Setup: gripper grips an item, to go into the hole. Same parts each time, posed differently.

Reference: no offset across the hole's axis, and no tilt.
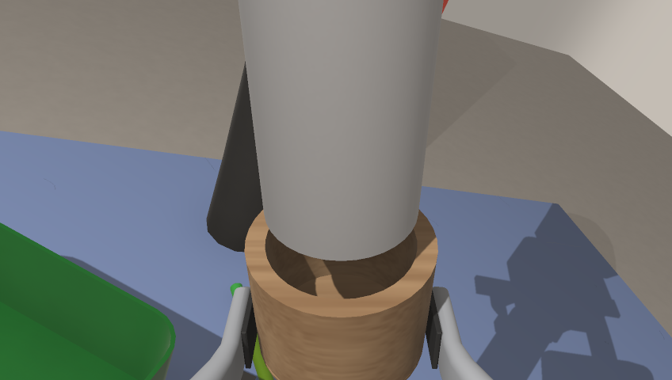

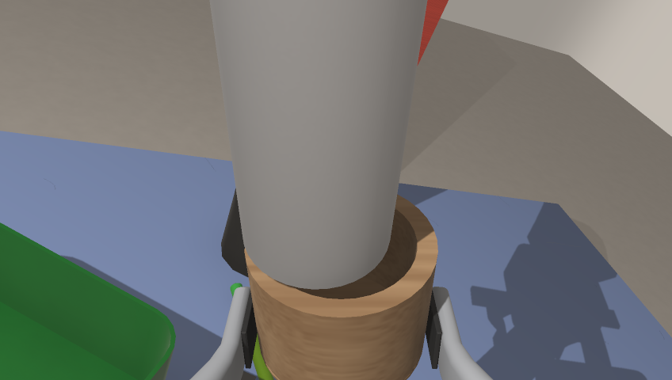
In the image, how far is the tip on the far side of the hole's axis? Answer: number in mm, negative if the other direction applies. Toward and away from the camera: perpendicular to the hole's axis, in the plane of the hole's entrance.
0.6
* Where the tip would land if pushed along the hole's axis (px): x=317, y=238

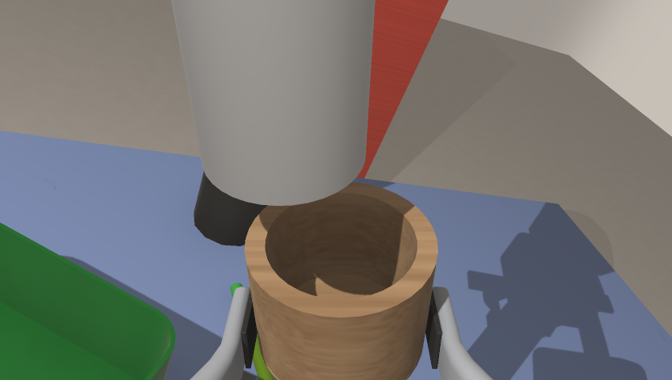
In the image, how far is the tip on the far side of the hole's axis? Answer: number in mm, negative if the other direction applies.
2.3
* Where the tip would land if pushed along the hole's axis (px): x=291, y=234

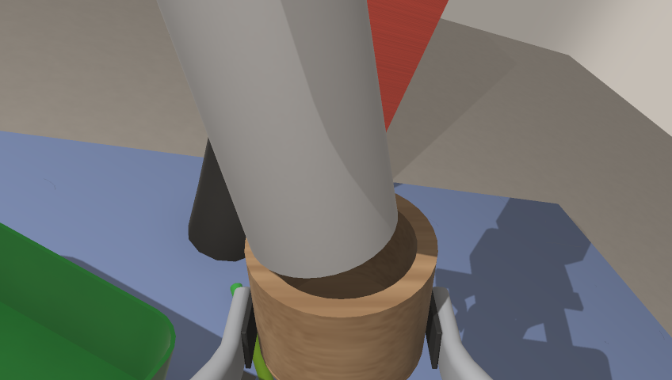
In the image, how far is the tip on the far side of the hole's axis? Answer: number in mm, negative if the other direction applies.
-0.5
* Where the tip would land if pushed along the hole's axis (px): x=323, y=241

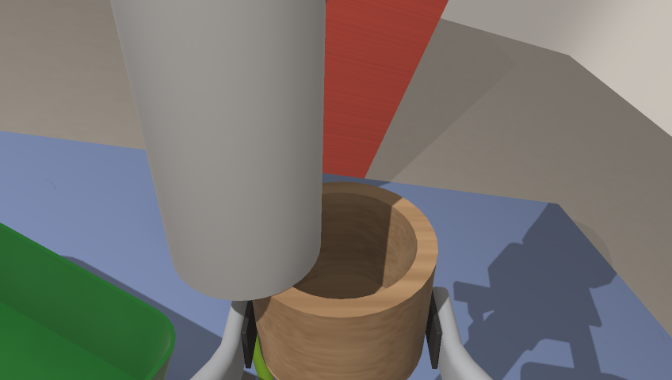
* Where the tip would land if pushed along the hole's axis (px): x=247, y=245

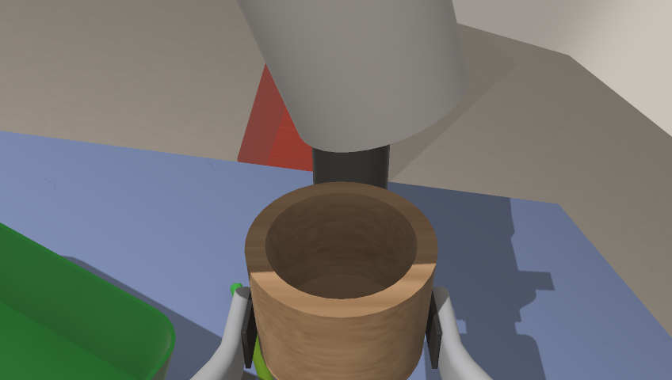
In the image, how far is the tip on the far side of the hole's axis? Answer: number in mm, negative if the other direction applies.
0.9
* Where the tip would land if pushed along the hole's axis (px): x=372, y=237

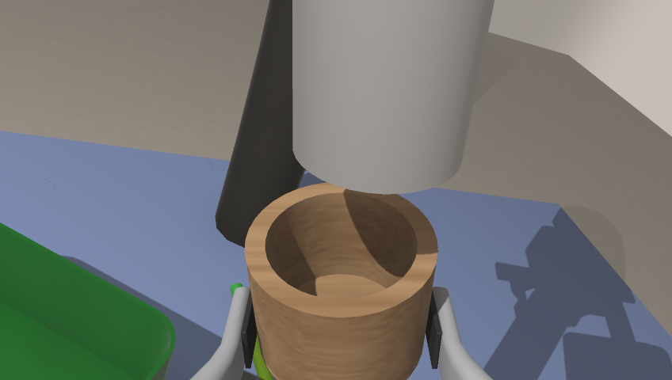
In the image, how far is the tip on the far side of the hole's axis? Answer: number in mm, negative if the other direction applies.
-0.3
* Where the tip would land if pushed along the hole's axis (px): x=372, y=241

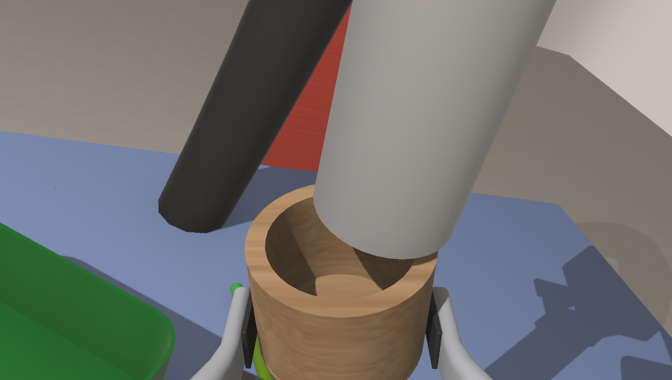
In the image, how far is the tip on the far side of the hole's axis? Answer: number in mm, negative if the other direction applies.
5.7
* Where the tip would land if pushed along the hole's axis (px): x=383, y=222
